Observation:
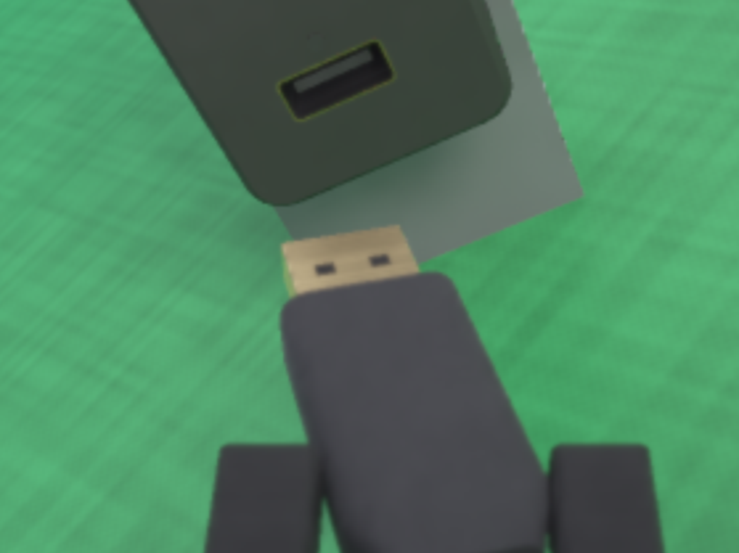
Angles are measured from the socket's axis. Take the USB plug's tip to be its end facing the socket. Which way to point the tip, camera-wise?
Toward the camera.
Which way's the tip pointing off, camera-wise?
Away from the camera.
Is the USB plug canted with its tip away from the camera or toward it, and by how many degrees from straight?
Tip away from the camera, 2°
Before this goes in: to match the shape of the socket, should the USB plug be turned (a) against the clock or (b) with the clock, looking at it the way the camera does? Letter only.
a
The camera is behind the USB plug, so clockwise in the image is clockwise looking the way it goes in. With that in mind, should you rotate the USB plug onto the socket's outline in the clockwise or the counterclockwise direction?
Rotate it in the counterclockwise direction.
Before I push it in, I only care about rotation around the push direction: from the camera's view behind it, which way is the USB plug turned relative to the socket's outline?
Clockwise
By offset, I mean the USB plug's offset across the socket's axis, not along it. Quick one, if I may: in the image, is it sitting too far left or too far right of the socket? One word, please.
left
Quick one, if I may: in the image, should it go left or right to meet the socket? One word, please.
right
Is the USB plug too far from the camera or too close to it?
Too far from the camera, by 0.7 mm.
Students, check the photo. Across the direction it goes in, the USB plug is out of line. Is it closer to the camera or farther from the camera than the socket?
Farther
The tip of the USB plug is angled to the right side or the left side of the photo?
It is angled to the left side.
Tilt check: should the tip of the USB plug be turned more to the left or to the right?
right
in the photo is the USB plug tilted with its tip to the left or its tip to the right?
left
